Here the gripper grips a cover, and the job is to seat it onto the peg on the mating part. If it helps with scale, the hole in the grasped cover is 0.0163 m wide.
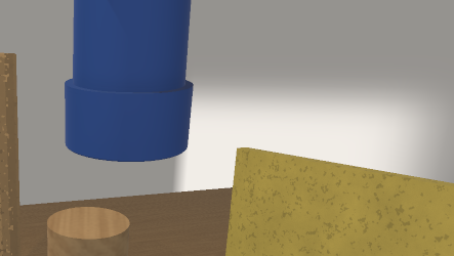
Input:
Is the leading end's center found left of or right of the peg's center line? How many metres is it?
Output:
Right, 0.007 m
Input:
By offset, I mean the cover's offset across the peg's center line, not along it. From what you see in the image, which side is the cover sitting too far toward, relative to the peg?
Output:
The right
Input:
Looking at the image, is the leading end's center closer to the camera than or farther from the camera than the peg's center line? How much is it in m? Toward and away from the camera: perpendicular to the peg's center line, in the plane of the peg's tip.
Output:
Farther, 0.017 m
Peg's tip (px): (88, 221)
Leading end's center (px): (125, 144)
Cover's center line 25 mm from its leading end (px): (131, 10)
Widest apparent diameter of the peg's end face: 82 px
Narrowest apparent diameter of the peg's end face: 32 px
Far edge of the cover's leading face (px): (124, 130)
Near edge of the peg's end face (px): (86, 239)
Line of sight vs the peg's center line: 67 degrees
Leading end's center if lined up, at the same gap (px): (88, 169)
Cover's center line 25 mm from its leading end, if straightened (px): (131, 10)
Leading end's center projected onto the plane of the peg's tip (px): (123, 191)
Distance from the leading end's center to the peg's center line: 0.019 m
